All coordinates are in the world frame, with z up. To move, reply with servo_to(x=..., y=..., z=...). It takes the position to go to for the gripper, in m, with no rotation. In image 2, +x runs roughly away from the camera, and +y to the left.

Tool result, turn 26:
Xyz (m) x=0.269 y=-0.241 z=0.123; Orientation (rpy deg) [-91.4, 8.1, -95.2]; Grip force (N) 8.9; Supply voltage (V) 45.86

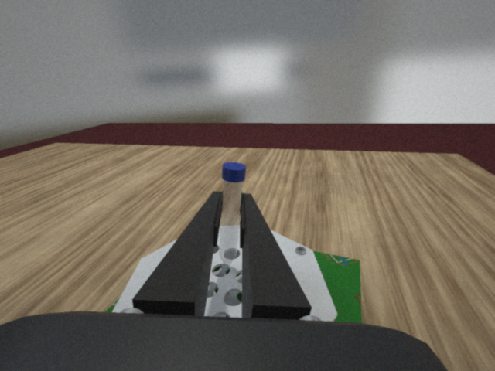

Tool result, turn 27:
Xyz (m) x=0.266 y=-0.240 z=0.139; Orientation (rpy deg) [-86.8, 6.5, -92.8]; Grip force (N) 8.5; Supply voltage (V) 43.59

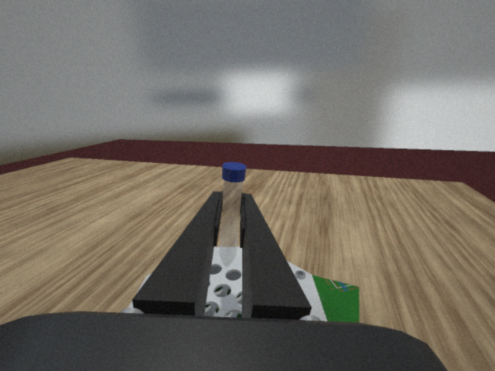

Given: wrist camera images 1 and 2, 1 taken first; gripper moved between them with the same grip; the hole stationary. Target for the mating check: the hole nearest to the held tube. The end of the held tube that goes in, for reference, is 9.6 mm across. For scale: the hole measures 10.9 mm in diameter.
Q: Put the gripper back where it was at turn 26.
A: servo_to(x=0.269, y=-0.241, z=0.123)
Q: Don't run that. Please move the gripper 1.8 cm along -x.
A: servo_to(x=0.248, y=-0.240, z=0.139)
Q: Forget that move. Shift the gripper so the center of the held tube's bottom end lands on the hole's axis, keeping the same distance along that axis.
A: servo_to(x=0.266, y=-0.236, z=0.139)
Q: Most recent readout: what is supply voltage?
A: 43.59 V
